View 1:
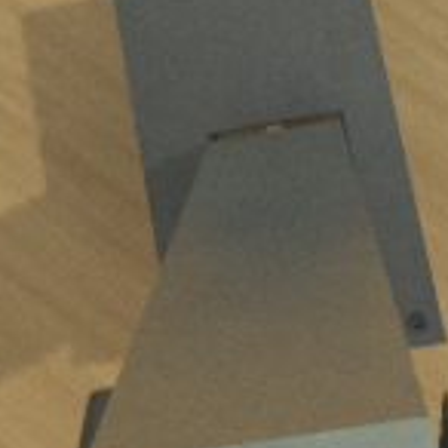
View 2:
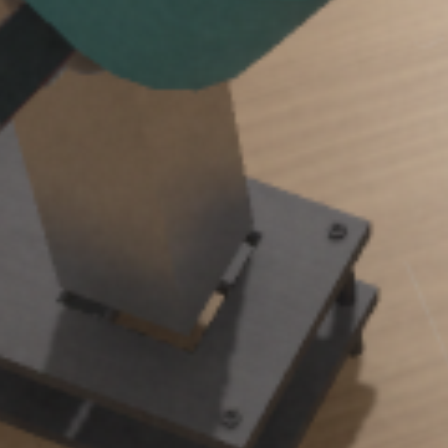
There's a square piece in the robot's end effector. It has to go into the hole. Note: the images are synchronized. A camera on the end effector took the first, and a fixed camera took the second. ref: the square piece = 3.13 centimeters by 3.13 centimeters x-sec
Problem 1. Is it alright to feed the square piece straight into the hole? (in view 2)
Yes. It's lined up and straight, so push it straight in.
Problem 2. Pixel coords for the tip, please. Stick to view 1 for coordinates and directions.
x=287, y=200
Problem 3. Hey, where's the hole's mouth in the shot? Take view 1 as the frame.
x=287, y=194
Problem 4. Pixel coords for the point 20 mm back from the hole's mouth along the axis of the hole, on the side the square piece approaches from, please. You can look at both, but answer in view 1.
x=288, y=222
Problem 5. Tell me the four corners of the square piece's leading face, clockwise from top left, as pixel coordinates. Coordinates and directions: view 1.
x=209, y=142, x=339, y=119, x=369, y=260, x=235, y=282
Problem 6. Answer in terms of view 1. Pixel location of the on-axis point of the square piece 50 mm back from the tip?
x=288, y=285
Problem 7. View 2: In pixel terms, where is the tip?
x=157, y=255
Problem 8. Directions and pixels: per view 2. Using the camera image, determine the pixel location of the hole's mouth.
x=160, y=267
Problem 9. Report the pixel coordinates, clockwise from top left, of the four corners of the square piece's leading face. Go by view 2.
x=127, y=178, x=254, y=224, x=188, y=336, x=59, y=287
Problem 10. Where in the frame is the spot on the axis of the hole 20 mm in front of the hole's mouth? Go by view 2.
x=148, y=217
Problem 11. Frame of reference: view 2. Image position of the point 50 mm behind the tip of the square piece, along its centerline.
x=127, y=122
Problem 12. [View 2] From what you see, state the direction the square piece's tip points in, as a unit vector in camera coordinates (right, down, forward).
[-0.01, 0.53, 0.85]
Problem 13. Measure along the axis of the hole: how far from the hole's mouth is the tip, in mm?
4.8 mm
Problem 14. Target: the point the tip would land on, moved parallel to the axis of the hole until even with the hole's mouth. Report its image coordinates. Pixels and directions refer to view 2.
x=160, y=267
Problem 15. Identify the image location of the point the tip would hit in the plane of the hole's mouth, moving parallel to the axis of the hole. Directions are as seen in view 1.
x=287, y=194
